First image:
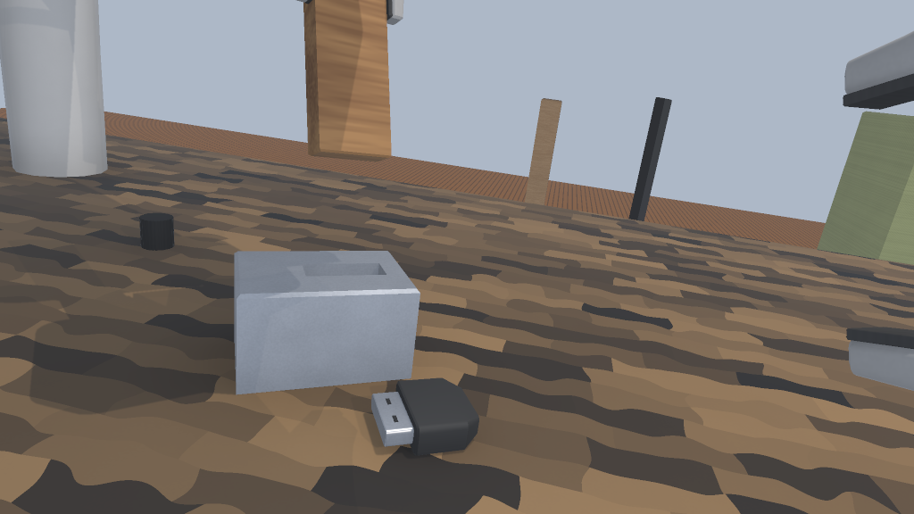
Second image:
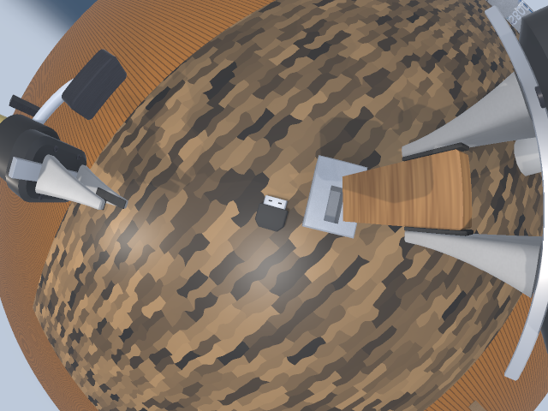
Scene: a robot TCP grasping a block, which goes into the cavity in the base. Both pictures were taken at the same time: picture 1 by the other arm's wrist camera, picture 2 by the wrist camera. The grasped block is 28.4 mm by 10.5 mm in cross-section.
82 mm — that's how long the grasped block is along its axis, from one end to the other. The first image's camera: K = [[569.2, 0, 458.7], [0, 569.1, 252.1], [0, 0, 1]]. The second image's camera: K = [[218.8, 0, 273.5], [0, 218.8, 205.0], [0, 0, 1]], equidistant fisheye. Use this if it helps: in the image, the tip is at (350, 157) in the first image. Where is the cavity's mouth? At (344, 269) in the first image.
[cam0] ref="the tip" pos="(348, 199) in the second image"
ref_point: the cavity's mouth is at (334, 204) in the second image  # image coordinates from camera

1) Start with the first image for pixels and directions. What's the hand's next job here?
Tilt the block's back end 5° right and 21° towards the camera, pivoting on its tip. Roll it 15° clockwise, as seen from its back end. Move the block 1.9 mm towards the camera. Then push it straight in.
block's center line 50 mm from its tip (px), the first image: (346, 22)
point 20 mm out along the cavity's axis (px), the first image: (347, 219)
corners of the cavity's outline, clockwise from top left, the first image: (301, 264), (379, 263), (386, 274), (305, 276)
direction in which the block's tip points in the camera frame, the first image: [0.04, 1.00, -0.02]
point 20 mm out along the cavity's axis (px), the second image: (339, 201)
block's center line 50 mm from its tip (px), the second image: (407, 194)
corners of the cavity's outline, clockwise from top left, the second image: (331, 185), (345, 188), (337, 223), (323, 220)
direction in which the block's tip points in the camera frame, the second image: [-0.26, 0.02, 0.97]
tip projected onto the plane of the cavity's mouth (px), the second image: (336, 205)
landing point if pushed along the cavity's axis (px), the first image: (343, 267)
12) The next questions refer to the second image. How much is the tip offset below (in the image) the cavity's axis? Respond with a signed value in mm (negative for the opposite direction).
0.6
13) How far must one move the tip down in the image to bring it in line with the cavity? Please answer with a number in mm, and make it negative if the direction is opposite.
-0.6
